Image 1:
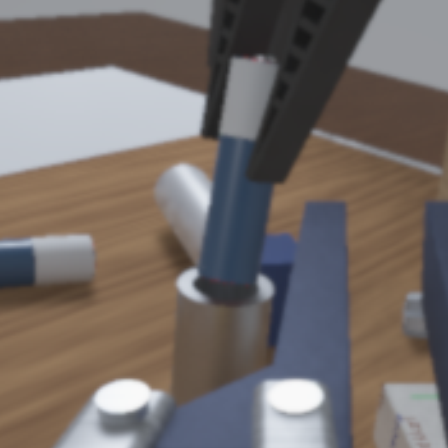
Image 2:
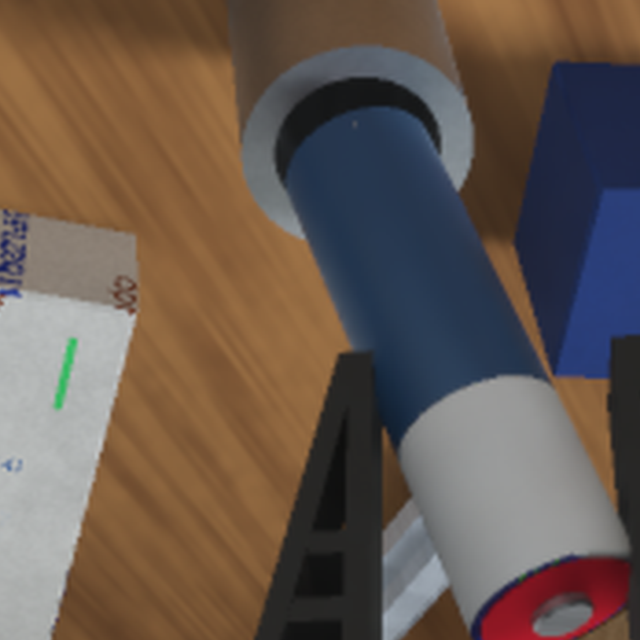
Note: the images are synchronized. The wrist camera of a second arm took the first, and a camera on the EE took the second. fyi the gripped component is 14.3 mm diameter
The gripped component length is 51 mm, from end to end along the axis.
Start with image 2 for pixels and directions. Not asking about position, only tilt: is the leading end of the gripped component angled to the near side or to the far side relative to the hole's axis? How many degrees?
Near side, 13°
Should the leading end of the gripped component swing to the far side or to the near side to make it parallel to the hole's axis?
Far side
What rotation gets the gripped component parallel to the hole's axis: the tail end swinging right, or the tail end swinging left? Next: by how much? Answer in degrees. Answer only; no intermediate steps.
Left, 10°
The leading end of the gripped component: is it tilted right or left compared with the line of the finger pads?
Left
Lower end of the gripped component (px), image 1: [227, 278]
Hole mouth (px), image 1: [225, 285]
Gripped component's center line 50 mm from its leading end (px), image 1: [263, 63]
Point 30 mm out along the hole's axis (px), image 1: [237, 162]
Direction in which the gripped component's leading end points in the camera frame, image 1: [-0.18, 0.98, 0.11]
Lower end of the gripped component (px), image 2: [357, 164]
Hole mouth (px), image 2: [358, 152]
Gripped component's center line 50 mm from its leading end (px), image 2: [559, 607]
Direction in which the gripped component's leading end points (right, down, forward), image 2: [-0.31, -0.80, 0.51]
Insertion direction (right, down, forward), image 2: [-0.11, -0.72, 0.68]
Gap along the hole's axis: 1.9 mm
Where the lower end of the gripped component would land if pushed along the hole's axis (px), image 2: [355, 152]
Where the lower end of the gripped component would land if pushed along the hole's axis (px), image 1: [226, 286]
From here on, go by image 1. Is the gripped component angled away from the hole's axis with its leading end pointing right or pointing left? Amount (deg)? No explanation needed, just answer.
Left, 4°
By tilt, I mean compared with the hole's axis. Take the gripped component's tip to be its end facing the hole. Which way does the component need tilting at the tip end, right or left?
Right
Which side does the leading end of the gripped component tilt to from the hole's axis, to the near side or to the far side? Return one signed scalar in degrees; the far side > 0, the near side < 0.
-16
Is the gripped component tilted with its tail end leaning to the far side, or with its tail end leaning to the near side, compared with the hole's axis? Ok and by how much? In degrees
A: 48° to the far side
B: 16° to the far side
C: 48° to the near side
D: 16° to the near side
B
